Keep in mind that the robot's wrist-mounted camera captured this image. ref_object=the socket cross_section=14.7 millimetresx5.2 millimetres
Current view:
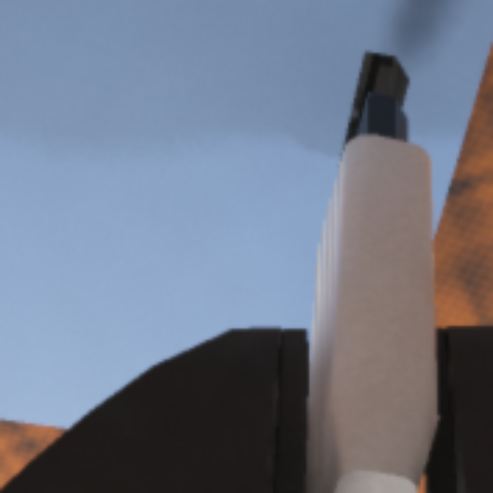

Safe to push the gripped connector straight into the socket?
Yes. It's lined up and straight, so slide it straight in.

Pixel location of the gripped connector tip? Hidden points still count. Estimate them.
(374, 154)

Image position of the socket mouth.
(375, 117)

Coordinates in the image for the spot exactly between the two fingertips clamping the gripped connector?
(363, 343)

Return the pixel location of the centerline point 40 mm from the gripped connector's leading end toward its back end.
(367, 431)

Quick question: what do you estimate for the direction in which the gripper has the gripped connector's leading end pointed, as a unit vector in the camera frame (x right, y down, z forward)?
[0.02, -0.71, 0.70]

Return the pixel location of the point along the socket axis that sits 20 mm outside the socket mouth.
(375, 234)

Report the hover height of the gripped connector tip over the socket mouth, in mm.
7.2 mm

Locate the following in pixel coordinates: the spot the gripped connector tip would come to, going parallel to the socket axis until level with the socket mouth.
(374, 114)

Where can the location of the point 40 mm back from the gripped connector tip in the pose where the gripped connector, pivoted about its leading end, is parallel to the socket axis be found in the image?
(374, 437)
